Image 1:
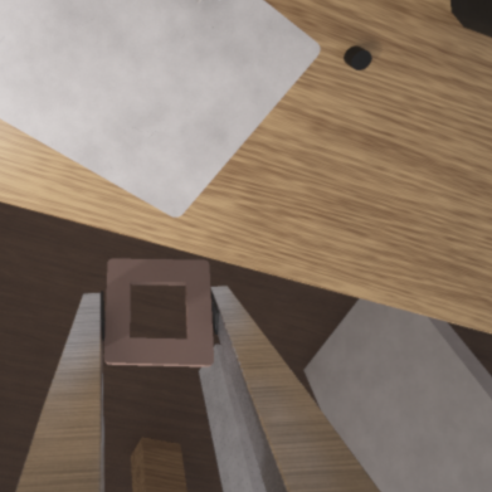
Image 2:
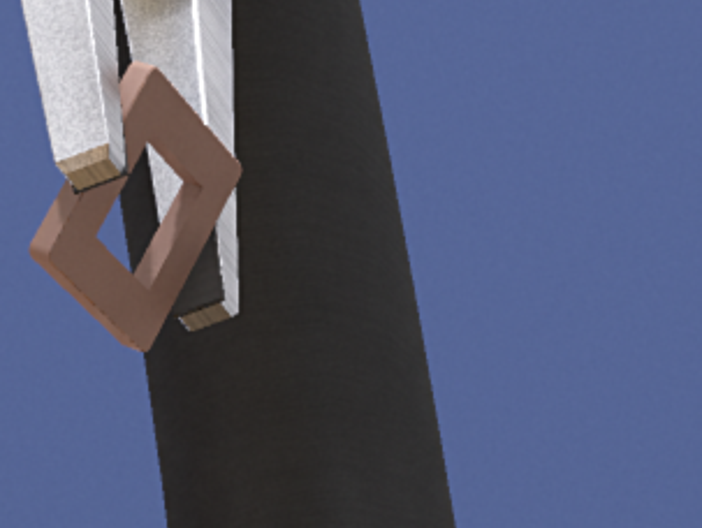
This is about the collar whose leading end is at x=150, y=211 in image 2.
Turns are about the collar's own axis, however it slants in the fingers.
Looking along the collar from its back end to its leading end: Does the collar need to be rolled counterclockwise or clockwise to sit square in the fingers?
Counterclockwise

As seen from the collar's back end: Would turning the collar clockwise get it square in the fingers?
No

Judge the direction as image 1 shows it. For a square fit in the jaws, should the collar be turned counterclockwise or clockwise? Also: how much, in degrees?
Counterclockwise, 4.6°
